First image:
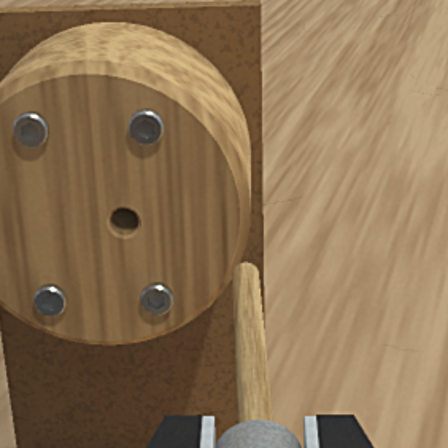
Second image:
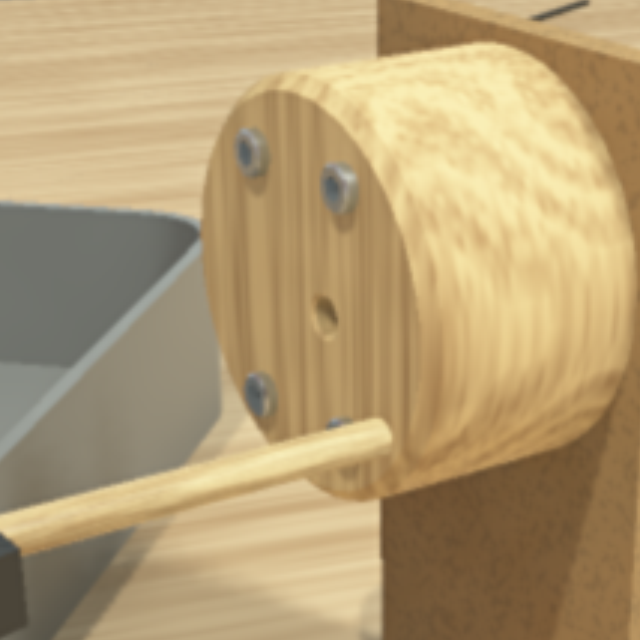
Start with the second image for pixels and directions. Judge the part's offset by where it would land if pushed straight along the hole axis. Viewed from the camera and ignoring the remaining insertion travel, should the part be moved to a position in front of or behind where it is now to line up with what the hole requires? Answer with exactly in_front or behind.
behind

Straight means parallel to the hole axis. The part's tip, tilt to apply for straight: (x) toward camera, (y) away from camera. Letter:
x

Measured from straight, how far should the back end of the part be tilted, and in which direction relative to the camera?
2°, away from the camera

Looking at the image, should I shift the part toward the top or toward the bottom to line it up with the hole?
Shift it toward the top of the image.

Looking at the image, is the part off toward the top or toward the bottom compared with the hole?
It's off toward the bottom of the image.
